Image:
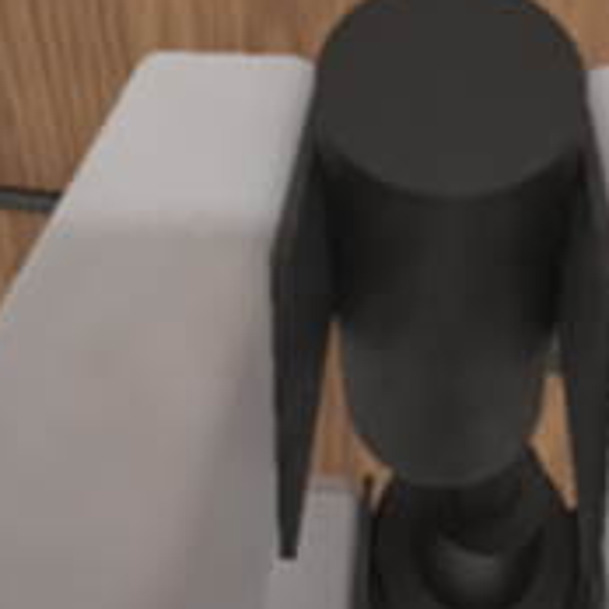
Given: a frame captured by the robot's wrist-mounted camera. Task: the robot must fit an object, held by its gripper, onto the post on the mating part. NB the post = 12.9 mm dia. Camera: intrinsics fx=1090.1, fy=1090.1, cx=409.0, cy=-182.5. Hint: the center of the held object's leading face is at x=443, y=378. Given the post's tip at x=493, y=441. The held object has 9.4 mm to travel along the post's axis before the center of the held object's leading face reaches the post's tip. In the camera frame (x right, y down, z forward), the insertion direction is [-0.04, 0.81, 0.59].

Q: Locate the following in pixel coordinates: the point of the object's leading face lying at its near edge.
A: x=424, y=486

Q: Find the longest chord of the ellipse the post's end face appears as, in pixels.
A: 48 px

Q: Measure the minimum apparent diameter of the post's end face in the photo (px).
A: 43 px

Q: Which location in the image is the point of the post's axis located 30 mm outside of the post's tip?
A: x=531, y=240

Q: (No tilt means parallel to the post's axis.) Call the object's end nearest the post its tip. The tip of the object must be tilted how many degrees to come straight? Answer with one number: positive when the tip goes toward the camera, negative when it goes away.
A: +2.1°

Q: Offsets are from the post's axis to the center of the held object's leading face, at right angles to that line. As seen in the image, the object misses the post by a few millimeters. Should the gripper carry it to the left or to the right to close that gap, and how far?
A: To the right, 5 mm

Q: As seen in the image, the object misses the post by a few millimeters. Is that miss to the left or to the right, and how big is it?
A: To the left, 5 mm

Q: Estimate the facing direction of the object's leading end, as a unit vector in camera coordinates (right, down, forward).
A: [0.01, 0.79, 0.61]

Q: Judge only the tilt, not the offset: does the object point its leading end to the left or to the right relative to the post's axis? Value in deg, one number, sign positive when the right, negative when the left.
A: +2.6

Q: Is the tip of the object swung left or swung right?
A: It's swung right.

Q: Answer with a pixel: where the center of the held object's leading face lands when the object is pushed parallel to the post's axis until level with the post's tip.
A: x=436, y=433
